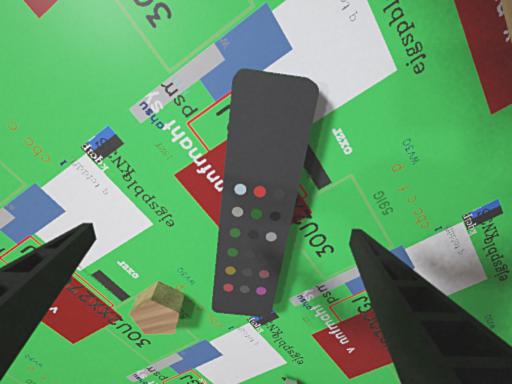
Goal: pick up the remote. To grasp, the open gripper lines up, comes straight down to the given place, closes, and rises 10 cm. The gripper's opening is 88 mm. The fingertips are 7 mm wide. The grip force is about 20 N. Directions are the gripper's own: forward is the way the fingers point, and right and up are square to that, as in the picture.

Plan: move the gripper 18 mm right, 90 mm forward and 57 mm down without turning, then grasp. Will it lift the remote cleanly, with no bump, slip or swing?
Yes.

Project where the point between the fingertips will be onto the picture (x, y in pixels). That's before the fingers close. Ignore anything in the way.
(263, 228)

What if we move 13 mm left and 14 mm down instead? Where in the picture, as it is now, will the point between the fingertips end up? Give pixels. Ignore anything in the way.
(188, 263)
